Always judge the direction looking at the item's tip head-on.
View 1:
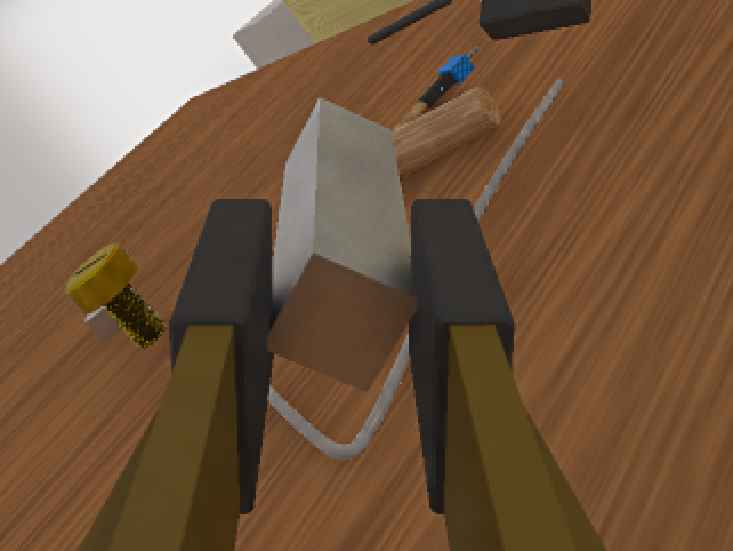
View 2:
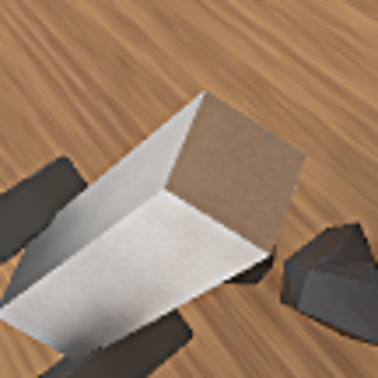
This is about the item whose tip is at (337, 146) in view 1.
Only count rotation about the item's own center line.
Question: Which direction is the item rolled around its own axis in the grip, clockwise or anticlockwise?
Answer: anticlockwise
